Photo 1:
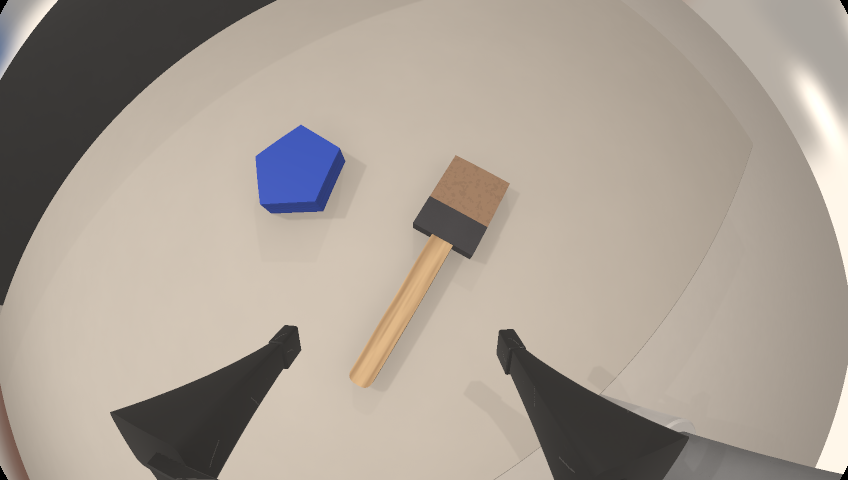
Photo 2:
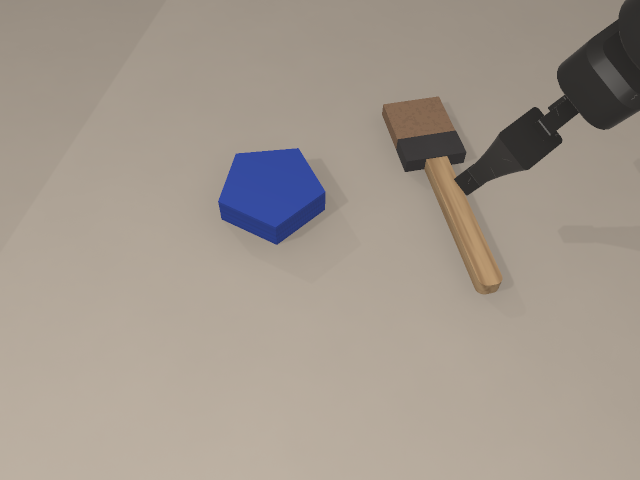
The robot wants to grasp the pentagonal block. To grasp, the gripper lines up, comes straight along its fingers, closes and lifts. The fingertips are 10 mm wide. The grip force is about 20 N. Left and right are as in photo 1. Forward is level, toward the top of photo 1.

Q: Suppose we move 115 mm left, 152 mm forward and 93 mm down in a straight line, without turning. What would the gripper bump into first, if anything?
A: The pentagonal block
